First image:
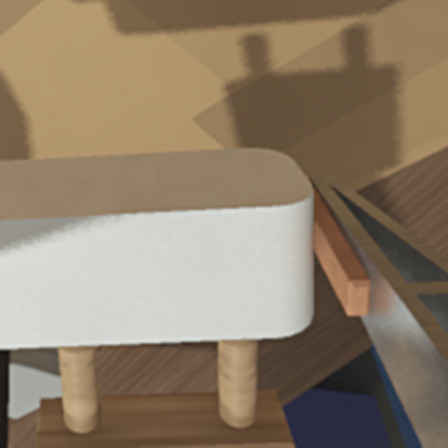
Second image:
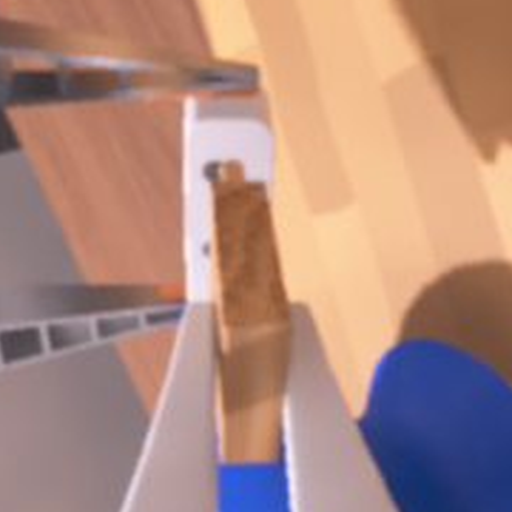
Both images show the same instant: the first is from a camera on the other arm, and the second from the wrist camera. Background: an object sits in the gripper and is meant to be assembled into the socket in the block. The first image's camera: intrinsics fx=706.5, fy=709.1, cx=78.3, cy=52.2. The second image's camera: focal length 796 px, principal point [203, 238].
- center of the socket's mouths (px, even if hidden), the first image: [121, 314]
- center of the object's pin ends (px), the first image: [156, 333]
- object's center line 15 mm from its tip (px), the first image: [160, 420]
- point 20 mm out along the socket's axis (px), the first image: [129, 440]
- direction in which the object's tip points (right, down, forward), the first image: [-0.06, -0.96, -0.27]
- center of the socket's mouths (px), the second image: [214, 212]
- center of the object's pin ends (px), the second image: [230, 209]
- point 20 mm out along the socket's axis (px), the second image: [215, 266]
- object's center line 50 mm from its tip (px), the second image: [250, 375]
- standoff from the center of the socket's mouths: 6 mm
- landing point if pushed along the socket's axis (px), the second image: [230, 195]
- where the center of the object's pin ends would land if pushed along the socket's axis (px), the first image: [154, 298]

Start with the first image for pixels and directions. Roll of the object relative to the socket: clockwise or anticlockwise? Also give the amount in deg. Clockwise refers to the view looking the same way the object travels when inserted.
0 degrees

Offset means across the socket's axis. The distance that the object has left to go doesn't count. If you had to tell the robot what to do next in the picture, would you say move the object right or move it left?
I'd say move it left.

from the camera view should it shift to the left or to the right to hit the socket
to the left

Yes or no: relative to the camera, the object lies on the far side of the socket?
Yes

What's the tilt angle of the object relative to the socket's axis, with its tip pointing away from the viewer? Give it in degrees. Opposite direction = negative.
-3

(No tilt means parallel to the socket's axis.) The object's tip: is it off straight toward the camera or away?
Toward, by 3°.

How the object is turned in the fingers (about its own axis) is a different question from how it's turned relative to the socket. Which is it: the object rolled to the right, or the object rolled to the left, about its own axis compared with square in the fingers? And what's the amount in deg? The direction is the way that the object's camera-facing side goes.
0 degrees

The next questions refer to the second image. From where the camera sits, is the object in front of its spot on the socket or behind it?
in front

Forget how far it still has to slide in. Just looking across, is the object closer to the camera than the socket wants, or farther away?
closer
